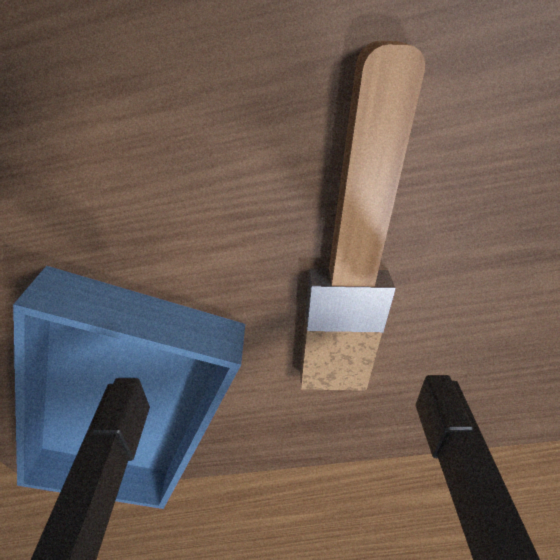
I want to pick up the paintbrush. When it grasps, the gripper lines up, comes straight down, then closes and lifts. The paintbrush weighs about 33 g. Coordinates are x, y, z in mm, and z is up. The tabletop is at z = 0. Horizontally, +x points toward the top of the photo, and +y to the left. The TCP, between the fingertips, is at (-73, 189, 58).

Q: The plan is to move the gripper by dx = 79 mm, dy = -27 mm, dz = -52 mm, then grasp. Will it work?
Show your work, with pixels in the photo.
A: Open fingertips: (221, 101) and (511, 98)
Their height above the table: 6 mm
Way in: clear.
The fingers overlap it by 6 mm from their tips.
Width at the pads: 17 mm
Once gripped, the pads press on it head-on.
Weight: about 33 g
Center of mass: (350, 282), 74 mm horizontally from the middle of where it's gripped
The pads can hold that.
Answer: Yes.

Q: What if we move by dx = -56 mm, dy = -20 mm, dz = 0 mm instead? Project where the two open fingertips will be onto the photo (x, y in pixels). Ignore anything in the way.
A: (221, 473) and (436, 471)

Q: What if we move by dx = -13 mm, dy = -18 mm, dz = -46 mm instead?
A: (218, 325) and (421, 323)

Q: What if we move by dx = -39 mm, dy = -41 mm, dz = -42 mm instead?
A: (271, 369) and (459, 368)

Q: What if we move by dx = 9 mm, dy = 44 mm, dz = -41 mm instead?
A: (62, 295) and (286, 292)

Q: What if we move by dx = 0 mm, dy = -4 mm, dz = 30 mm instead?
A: (129, 486) and (468, 484)

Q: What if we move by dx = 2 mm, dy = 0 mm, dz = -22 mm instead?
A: (160, 341) and (403, 339)
